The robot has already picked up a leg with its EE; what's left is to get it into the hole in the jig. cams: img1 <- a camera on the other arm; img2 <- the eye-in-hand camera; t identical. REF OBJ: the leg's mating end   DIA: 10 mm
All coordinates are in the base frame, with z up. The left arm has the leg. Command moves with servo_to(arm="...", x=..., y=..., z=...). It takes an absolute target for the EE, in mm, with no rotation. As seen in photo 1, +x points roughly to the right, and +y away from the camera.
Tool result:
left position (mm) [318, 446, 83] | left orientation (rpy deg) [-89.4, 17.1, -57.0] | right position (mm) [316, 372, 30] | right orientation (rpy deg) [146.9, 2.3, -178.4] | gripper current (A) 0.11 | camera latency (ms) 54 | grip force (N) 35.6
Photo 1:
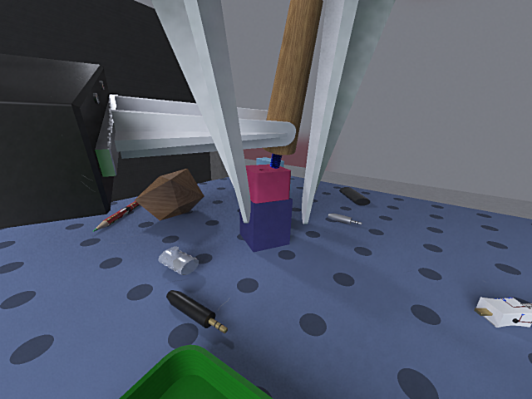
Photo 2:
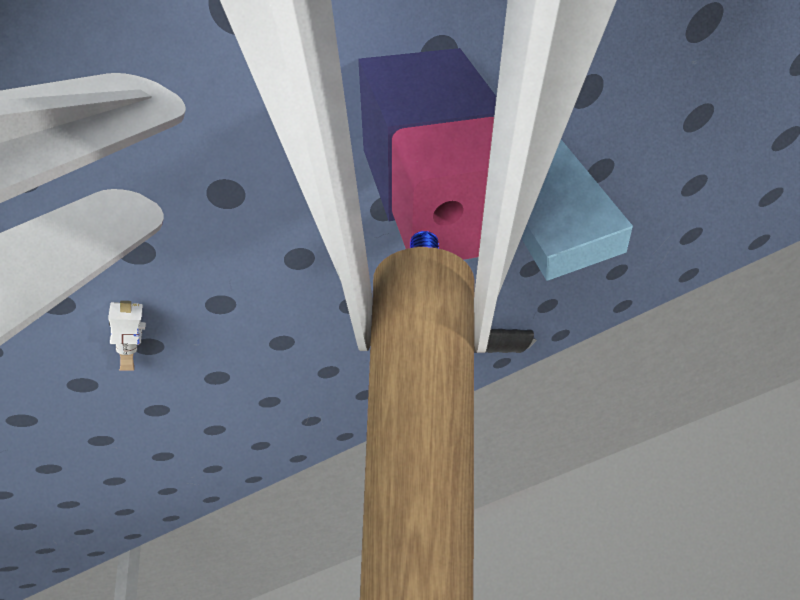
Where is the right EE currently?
[316, 372, 30]

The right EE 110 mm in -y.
servo_to(arm="right", x=316, y=262, z=30)
